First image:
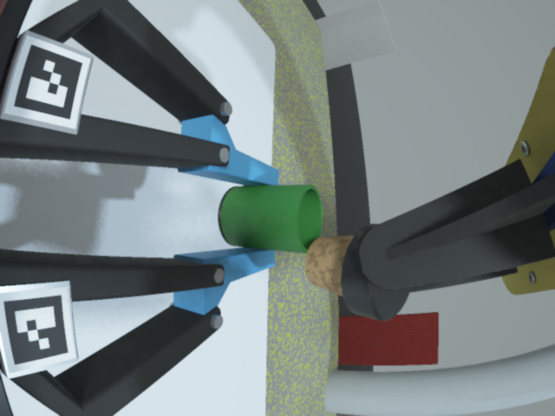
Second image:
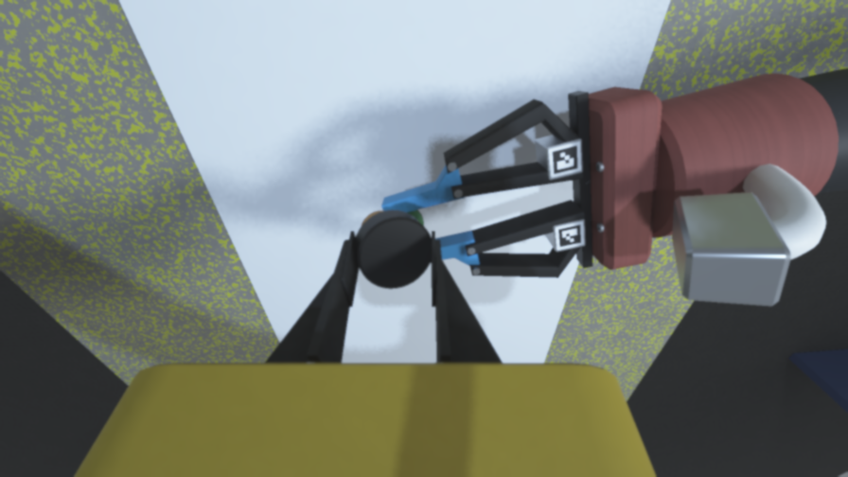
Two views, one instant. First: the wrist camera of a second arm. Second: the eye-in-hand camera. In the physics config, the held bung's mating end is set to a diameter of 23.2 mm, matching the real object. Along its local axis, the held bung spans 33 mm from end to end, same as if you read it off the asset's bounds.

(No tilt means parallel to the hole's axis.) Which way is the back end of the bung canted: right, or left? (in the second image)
It's canted right.
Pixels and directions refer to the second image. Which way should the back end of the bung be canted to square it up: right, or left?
It should be canted left.
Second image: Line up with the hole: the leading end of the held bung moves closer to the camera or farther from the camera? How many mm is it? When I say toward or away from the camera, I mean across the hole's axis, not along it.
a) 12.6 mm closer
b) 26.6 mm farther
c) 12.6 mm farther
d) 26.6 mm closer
c
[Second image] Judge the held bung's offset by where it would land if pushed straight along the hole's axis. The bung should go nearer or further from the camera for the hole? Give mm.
Further, 12.6 mm.
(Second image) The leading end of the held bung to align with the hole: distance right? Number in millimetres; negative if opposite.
11.8
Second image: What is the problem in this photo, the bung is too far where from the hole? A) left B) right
A
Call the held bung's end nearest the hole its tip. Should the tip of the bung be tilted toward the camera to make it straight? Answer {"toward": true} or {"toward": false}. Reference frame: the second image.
{"toward": true}
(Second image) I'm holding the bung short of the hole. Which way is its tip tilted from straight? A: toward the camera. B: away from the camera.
B
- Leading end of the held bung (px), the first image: (321, 261)
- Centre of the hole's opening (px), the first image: (311, 219)
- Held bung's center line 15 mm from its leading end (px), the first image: (352, 266)
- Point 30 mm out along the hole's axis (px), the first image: (388, 222)
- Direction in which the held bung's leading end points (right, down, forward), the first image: [-0.66, -0.02, 0.75]
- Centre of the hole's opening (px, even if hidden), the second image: (399, 251)
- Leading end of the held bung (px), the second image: (380, 229)
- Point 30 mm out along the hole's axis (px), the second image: (394, 284)
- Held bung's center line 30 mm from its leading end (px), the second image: (395, 252)
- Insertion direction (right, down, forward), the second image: [0.00, -0.47, 0.88]
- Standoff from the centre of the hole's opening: 3.6 mm
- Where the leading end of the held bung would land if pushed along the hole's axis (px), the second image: (380, 226)
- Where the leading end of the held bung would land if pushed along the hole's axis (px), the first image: (313, 260)
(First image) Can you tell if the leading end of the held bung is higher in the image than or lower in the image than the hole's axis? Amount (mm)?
Lower, 16.2 mm
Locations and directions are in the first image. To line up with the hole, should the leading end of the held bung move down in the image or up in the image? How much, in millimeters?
Up, 16.2 mm
